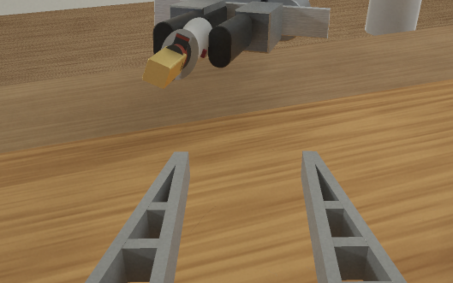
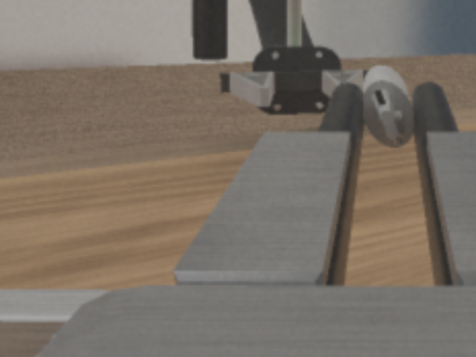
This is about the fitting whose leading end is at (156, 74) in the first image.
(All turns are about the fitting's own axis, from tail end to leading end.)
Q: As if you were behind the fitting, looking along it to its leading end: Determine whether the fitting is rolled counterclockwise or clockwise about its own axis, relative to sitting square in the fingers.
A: Counterclockwise
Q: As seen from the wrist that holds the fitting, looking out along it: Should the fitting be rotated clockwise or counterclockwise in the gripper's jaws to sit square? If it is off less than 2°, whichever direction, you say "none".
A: Clockwise
